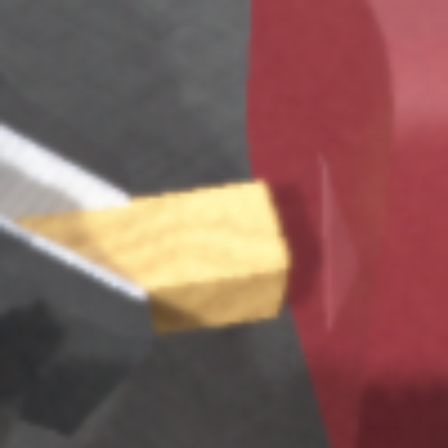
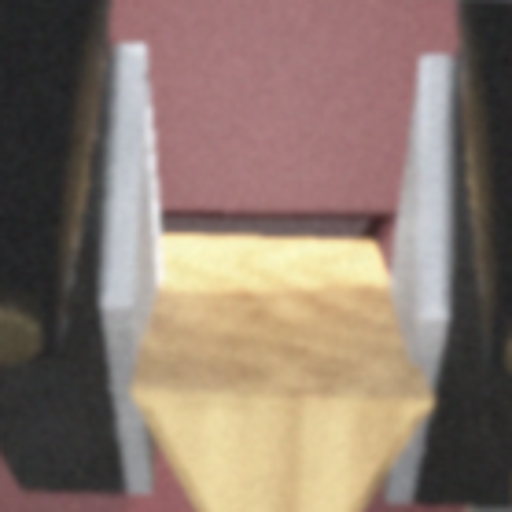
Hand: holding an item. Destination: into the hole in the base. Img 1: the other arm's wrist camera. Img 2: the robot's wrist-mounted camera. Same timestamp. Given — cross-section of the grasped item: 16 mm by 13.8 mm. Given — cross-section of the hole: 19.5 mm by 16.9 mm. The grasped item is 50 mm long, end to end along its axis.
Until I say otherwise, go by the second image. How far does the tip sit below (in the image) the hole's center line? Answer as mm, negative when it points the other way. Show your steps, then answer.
Tip at [266, 300], hole at [264, 293]
Gap along the axis ≈ 6.3 mm
Pushed straight in, it lands at [265, 292]
Its miss has a component of 1.9 px toward the top of the picture
Scale that way ≈ 13.12 px/mm
Offset = 1.9 / 13.12 = 0.1 mm
=> -0.1
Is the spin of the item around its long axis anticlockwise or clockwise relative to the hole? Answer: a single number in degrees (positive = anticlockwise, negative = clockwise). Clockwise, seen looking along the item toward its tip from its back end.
-2
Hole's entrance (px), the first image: [335, 251]
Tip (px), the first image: [281, 254]
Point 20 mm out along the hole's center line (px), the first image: [163, 262]
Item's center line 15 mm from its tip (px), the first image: [152, 273]
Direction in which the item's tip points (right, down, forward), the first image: [0.99, -0.15, 0.07]
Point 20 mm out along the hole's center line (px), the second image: [265, 322]
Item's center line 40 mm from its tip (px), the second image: [276, 437]
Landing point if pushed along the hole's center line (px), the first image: [335, 251]
